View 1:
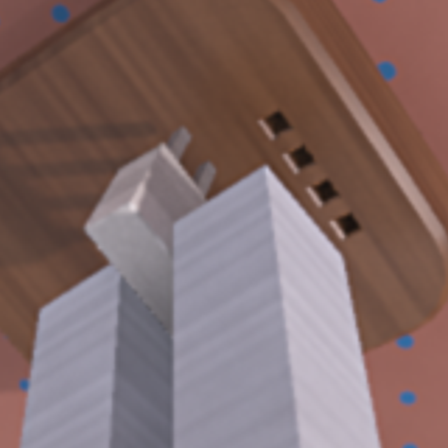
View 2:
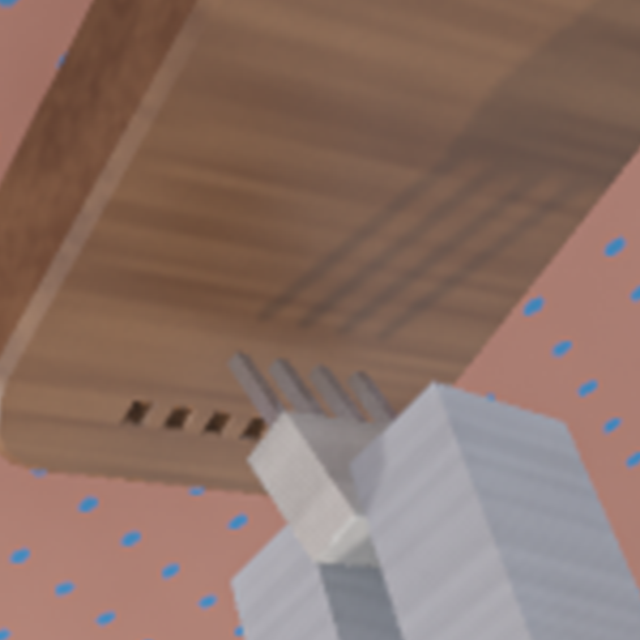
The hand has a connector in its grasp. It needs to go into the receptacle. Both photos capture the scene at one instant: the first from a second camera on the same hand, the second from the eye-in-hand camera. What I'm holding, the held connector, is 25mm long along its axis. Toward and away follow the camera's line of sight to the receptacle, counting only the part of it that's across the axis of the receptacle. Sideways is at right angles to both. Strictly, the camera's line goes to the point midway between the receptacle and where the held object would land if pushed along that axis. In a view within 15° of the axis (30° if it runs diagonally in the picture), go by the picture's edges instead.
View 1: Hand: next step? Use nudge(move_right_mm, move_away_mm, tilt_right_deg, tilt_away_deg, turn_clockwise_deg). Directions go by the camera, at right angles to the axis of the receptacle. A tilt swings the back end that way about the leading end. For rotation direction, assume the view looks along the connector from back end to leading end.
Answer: nudge(9.6, -4.6, -1, 2, 0)
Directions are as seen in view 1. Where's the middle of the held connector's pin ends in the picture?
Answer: (220, 185)
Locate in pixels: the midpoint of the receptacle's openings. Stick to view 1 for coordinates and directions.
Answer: (312, 176)
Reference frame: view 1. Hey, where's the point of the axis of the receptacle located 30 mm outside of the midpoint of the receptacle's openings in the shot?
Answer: (262, 324)
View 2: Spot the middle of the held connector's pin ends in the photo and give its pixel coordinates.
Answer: (298, 368)
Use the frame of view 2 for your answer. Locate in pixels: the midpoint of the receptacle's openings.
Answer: (199, 421)
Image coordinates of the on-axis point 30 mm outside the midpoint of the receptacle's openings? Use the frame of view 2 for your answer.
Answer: (347, 638)
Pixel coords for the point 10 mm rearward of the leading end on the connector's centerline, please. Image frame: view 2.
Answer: (346, 437)
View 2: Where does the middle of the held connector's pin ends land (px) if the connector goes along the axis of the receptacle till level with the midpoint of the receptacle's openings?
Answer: (287, 355)
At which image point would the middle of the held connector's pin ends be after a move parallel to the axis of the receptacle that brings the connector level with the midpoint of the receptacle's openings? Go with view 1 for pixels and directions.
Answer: (224, 176)
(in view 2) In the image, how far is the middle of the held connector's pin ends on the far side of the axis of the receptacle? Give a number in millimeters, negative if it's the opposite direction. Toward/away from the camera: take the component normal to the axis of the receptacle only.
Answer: -0.8
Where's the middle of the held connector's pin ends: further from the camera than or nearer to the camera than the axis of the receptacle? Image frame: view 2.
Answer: nearer
